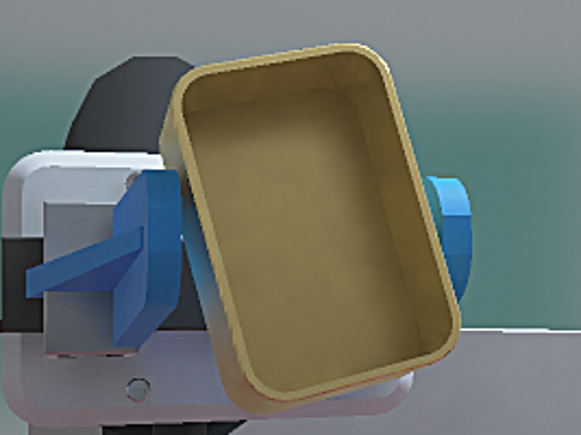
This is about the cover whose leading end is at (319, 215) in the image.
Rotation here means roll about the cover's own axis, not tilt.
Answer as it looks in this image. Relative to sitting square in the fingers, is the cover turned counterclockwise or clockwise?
Counterclockwise
